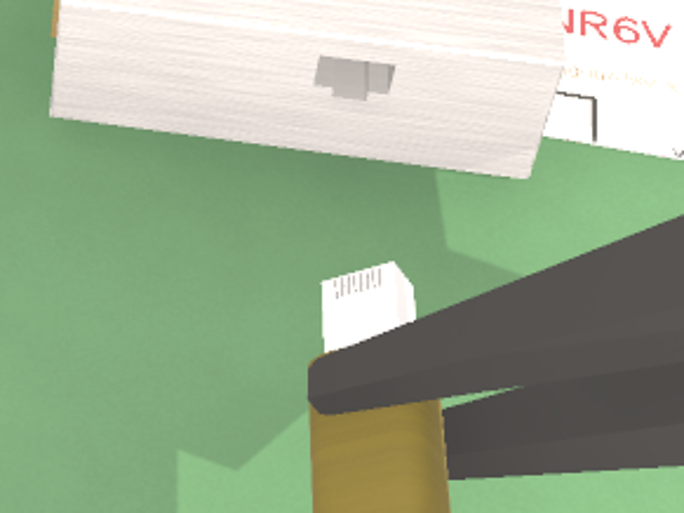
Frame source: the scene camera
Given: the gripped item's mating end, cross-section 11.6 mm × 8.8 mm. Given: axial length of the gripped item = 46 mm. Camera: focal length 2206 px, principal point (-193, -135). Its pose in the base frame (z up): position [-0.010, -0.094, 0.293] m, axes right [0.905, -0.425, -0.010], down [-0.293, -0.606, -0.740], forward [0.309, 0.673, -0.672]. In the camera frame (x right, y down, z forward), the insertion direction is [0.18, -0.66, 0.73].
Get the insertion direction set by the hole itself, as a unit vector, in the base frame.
[0.58, 0.81, 0.00]

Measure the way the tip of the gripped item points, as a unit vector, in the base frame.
[0.54, 0.84, 0.01]

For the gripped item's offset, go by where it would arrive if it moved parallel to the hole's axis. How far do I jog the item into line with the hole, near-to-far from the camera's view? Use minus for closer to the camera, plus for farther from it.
+1.8 mm

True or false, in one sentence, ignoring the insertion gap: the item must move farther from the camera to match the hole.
True, it must move farther from the camera.

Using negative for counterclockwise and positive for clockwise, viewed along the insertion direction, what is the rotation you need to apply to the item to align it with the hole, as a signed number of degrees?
+35°

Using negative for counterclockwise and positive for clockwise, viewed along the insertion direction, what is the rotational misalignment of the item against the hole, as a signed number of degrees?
-35°

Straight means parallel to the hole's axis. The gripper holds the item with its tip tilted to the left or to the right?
The tip is tilted to the left.
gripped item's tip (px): (367, 283)
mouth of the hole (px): (354, 75)
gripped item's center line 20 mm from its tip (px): (374, 396)
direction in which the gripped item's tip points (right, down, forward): [0.13, -0.67, 0.73]
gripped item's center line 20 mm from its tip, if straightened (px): (367, 395)
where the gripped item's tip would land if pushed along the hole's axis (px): (366, 68)
